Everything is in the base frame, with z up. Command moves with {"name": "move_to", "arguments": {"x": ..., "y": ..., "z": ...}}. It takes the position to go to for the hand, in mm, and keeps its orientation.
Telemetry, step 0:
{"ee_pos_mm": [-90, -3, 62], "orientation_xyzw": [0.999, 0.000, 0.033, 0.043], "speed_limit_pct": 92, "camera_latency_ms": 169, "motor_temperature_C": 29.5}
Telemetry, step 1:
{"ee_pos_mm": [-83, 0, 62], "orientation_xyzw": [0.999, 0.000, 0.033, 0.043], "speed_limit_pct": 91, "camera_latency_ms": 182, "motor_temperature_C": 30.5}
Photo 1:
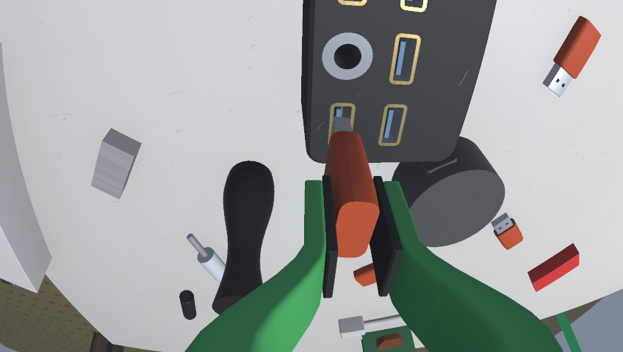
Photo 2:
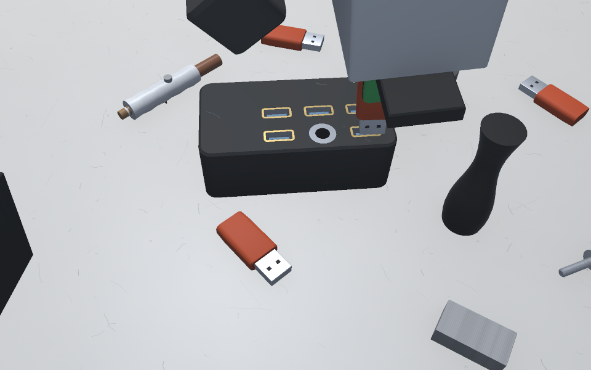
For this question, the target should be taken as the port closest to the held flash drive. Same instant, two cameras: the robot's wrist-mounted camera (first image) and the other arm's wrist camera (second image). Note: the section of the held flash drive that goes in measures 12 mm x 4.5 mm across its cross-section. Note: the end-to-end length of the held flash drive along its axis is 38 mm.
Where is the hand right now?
[-83, 0, 62]
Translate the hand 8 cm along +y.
{"name": "move_to", "arguments": {"x": -83, "y": 80, "z": 62}}
